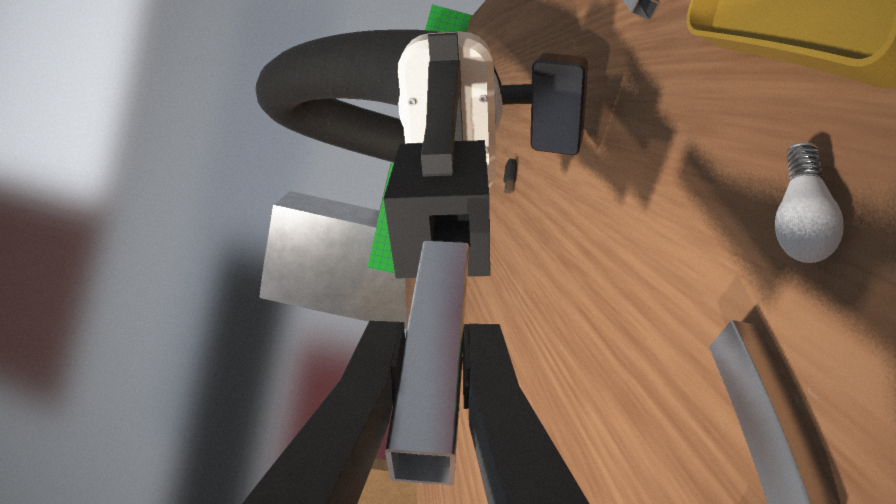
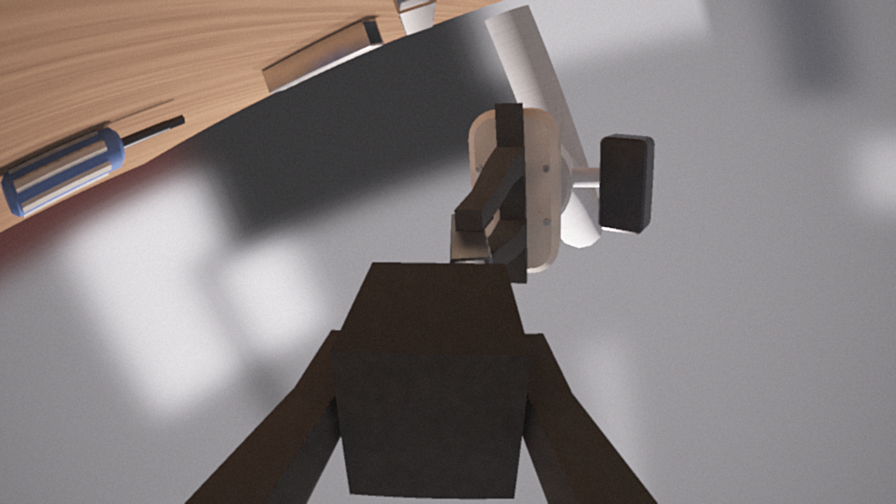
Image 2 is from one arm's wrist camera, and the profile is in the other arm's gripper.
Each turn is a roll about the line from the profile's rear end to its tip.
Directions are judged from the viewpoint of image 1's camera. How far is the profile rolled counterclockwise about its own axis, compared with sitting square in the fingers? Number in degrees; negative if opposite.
0
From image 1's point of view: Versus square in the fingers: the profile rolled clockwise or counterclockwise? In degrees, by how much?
0°
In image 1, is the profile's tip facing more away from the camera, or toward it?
away
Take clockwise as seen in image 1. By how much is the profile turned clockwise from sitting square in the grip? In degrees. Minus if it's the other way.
0
